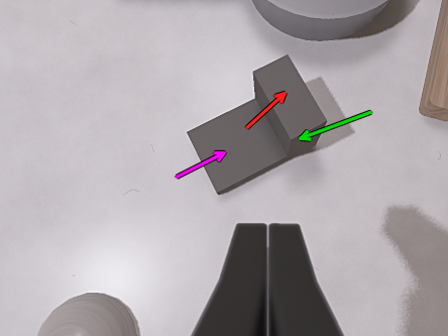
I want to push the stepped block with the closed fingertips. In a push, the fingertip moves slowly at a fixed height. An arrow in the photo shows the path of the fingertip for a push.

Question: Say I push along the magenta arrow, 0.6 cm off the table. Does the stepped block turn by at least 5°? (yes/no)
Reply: no
